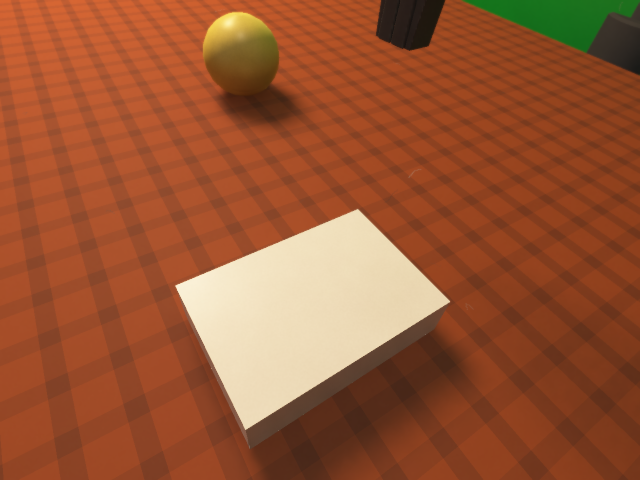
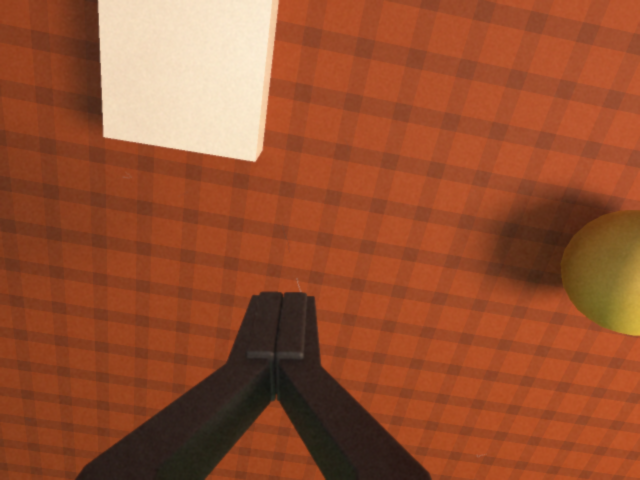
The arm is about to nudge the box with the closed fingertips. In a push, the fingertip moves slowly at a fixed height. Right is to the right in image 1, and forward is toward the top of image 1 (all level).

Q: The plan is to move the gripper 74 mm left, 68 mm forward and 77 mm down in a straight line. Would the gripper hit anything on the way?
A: No.
